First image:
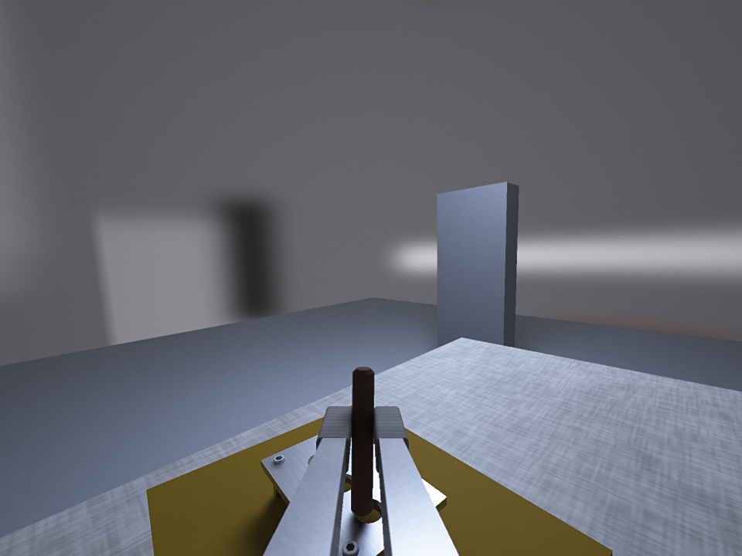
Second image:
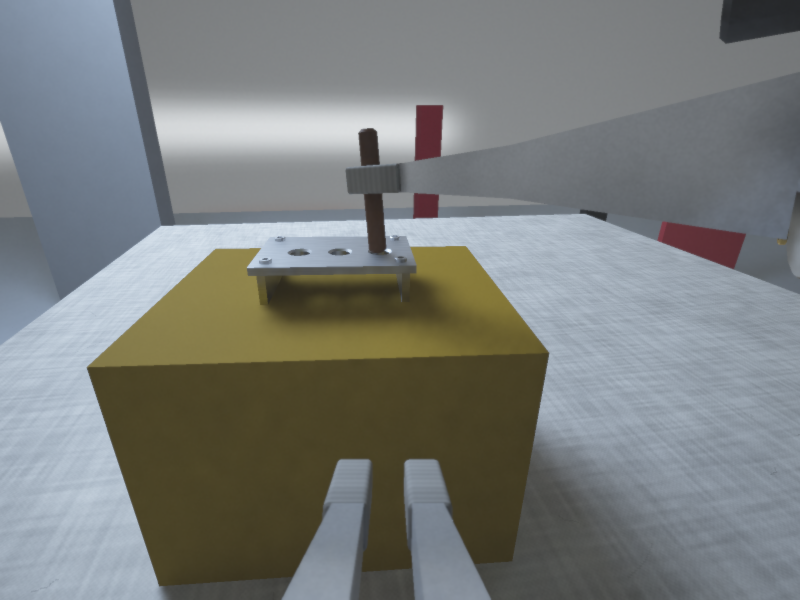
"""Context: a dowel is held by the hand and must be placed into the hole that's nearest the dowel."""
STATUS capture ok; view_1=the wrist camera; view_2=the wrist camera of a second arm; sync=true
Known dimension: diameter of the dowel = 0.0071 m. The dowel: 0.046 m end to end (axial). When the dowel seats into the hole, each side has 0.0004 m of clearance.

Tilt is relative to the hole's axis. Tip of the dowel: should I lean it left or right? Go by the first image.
Right.
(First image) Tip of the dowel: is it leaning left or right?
Left.
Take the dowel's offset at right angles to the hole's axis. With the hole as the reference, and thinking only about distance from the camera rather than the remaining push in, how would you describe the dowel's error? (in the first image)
Closer to the camera than the target
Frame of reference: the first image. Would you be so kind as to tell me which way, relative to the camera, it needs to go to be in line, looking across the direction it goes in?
Away from the camera
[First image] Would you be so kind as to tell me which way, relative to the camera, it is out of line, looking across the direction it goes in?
Toward the camera
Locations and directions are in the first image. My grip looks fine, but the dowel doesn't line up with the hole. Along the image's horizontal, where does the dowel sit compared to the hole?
To the left of it.
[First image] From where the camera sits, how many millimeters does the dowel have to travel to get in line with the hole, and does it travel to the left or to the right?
2.4 mm, to the right
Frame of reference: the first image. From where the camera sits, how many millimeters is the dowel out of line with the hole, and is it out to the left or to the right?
2.4 mm, to the left
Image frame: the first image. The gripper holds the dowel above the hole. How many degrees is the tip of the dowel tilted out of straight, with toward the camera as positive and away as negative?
+7°
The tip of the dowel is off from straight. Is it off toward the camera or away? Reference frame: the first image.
toward
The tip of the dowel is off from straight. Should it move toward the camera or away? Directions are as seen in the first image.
away
